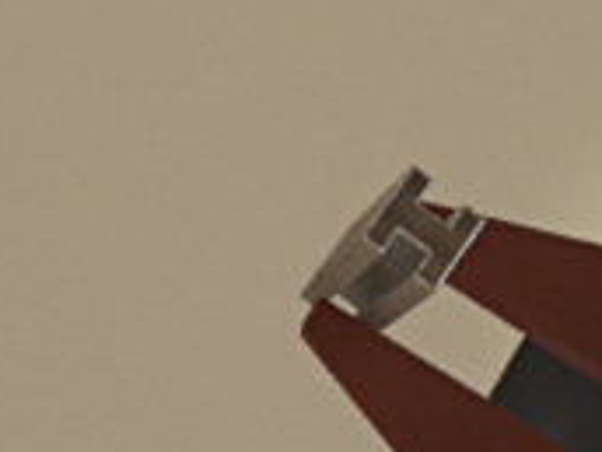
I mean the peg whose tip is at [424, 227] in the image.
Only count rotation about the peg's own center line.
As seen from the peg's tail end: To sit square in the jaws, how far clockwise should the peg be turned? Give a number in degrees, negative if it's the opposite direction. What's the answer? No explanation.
5

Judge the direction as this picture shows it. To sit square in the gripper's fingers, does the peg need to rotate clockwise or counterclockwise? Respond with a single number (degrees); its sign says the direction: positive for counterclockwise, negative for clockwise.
5

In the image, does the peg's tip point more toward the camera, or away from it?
toward
